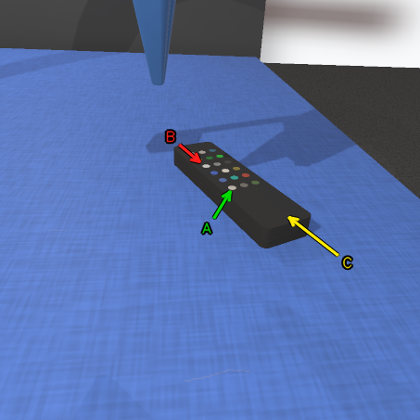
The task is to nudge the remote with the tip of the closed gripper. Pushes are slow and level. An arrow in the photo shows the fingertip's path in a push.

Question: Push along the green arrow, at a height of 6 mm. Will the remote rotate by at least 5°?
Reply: Yes.
